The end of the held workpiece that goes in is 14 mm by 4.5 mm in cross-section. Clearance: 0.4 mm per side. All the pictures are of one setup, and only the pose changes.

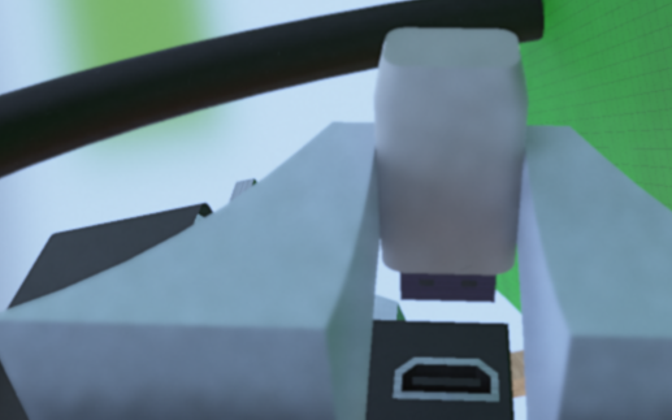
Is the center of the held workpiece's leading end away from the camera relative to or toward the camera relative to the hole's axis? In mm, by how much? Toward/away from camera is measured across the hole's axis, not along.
0.0 mm

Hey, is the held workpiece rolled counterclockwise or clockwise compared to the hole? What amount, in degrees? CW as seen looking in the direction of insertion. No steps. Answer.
0°
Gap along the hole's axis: 21.7 mm

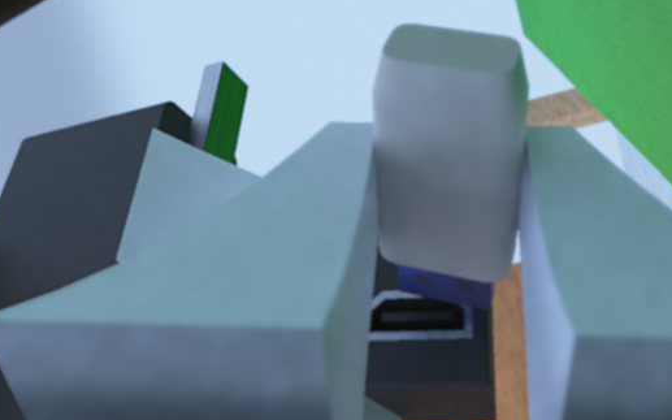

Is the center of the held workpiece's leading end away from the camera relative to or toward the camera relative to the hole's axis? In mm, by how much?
Away, 0.2 mm

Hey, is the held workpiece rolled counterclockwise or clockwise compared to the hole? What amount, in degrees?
Clockwise, 13°
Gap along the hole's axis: 4.8 mm

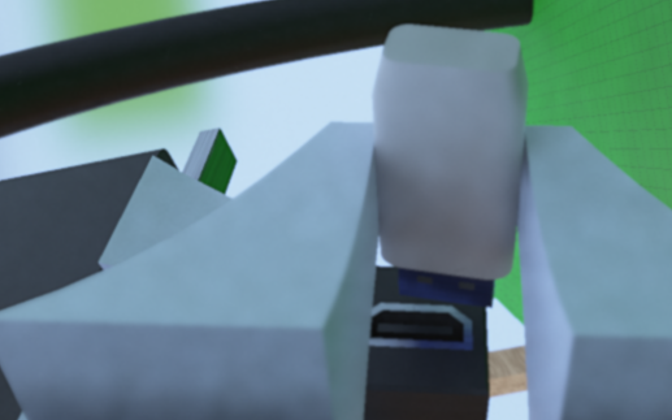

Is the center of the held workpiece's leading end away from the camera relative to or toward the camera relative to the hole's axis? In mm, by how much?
Away, 3.1 mm

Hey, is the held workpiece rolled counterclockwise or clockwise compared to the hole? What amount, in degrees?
Clockwise, 8°
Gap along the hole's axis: 4.5 mm

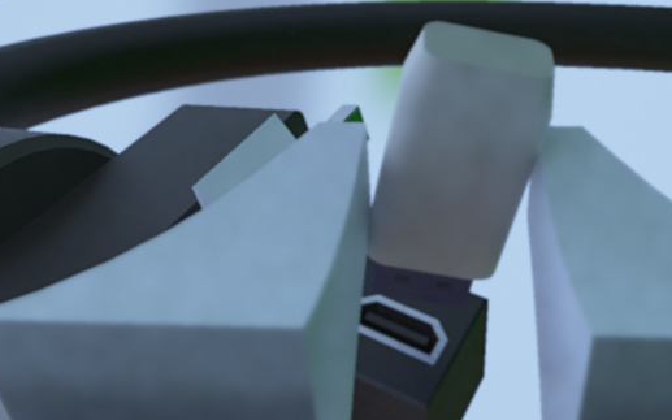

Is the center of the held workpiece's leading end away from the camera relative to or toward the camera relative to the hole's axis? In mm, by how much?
Toward, 2.1 mm

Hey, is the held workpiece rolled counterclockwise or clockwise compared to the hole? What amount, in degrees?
Counterclockwise, 25°
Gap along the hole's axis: 10.7 mm
